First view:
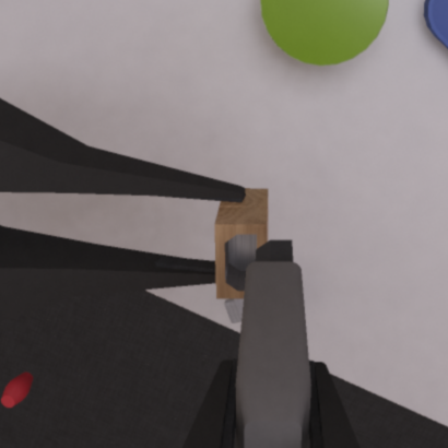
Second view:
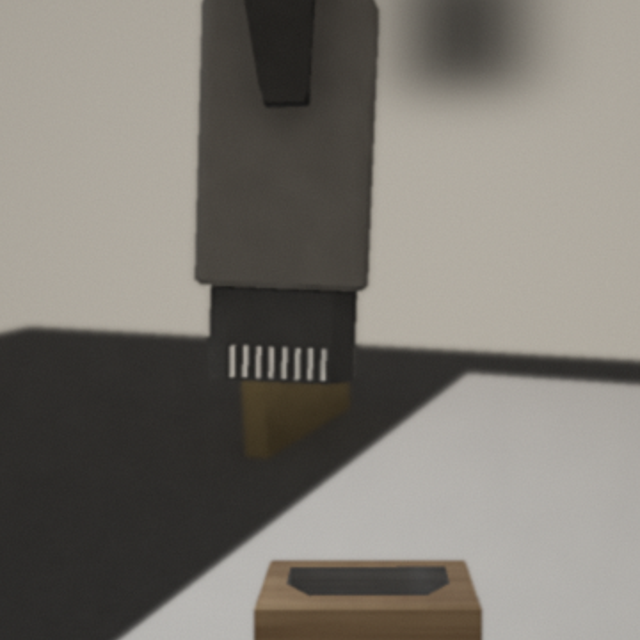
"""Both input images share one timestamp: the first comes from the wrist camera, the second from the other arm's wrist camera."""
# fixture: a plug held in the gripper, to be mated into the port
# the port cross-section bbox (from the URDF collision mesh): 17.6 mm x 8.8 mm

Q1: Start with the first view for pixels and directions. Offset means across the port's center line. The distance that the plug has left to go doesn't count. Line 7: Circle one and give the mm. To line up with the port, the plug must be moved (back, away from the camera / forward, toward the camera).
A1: Back, away from the camera, 10.8 mm
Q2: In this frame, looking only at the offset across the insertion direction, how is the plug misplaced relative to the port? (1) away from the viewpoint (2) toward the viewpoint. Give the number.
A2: 2
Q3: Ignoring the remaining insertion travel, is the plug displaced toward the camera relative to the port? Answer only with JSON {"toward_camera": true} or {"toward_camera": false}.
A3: {"toward_camera": true}
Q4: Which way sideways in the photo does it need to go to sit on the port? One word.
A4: left
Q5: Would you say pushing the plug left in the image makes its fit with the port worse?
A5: No
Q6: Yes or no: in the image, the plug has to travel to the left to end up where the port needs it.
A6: Yes
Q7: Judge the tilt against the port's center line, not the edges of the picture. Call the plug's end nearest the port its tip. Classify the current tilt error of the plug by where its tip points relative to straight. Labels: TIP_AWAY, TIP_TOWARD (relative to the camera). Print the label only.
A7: TIP_TOWARD
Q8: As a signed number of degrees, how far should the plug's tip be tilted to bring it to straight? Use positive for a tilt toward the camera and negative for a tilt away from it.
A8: -2°
